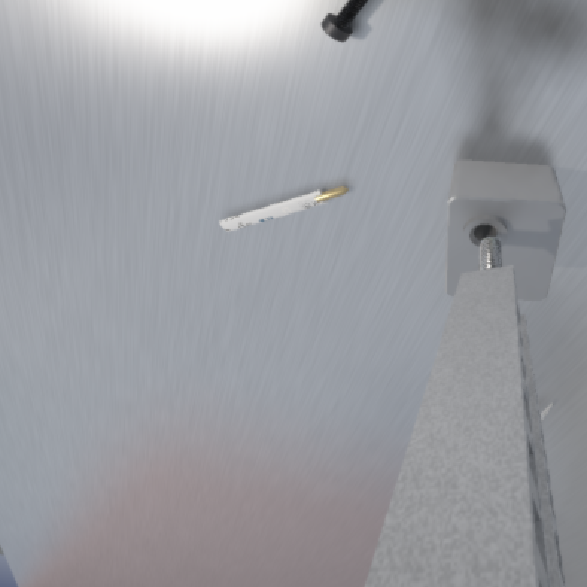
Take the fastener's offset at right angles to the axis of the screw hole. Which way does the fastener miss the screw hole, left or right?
right

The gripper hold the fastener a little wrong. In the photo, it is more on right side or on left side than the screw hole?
Right side

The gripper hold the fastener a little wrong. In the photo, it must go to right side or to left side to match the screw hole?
Left side

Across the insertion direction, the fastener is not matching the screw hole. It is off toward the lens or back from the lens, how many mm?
Back from the lens, 2 mm.

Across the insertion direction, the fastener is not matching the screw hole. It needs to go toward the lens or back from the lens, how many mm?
Toward the lens, 2 mm.

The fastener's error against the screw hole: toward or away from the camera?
Away

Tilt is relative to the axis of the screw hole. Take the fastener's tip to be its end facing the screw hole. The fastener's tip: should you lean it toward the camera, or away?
toward

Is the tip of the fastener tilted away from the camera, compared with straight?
Yes
